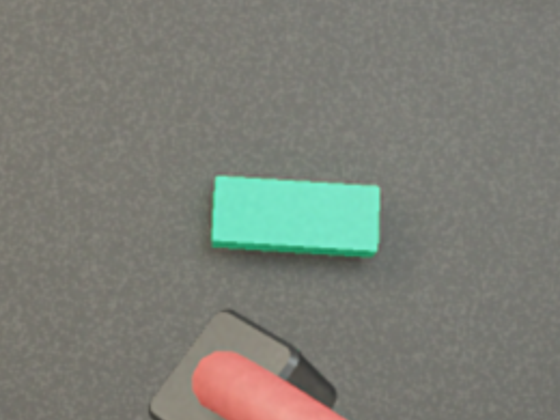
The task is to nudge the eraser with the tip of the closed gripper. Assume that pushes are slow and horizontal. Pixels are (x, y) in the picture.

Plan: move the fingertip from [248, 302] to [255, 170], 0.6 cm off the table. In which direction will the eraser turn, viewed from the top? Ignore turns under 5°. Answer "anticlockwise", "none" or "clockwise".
clockwise
